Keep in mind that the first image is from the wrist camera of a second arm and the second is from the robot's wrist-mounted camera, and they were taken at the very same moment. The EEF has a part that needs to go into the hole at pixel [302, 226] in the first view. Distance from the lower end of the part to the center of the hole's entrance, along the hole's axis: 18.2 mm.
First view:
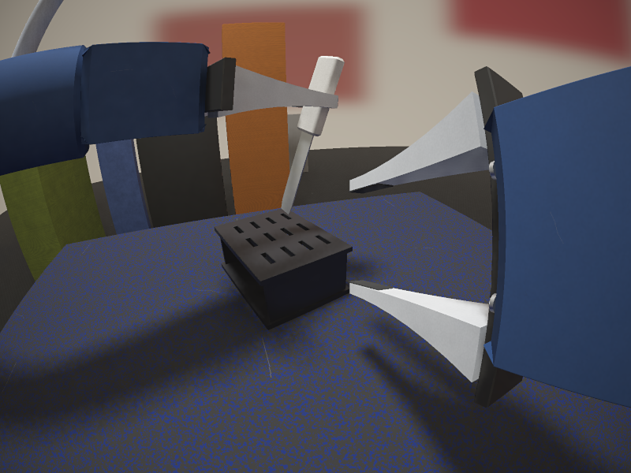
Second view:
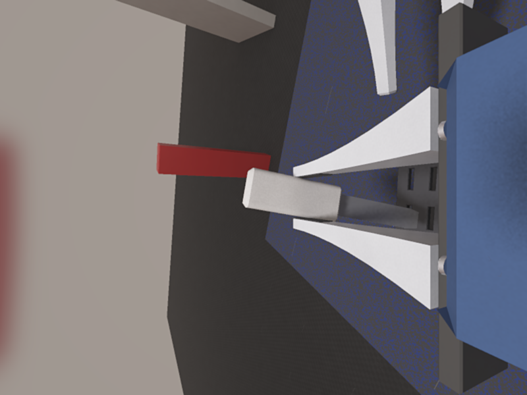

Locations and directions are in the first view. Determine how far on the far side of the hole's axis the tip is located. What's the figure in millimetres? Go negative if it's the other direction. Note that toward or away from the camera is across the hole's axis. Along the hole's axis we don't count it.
-8

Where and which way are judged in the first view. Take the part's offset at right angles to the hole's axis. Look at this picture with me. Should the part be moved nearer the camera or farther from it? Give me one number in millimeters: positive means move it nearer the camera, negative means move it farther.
-8 mm

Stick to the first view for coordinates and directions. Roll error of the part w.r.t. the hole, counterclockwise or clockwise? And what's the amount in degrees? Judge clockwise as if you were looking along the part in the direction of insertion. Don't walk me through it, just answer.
counterclockwise, 3°

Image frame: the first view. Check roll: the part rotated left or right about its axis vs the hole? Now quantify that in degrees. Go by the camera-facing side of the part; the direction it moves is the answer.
right, 3°
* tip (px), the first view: x=285, y=211
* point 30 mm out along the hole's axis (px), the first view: x=301, y=194
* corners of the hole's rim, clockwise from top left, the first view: x=295, y=223, x=299, y=222, x=310, y=229, x=306, y=230
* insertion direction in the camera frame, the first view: [0.02, 0.89, 0.45]
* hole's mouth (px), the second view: x=408, y=215
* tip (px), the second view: x=417, y=220
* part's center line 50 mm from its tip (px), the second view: x=359, y=209
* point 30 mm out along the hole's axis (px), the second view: x=386, y=217
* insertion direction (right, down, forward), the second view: [0.86, -0.01, 0.51]
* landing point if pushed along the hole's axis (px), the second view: x=430, y=219
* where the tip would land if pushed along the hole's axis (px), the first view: x=286, y=231

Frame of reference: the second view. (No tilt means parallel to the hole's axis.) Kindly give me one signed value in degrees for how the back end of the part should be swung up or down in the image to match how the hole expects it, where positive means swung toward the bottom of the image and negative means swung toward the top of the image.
+13°

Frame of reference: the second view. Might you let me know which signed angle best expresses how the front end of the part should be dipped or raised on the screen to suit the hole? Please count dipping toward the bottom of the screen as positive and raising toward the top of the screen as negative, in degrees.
-13°
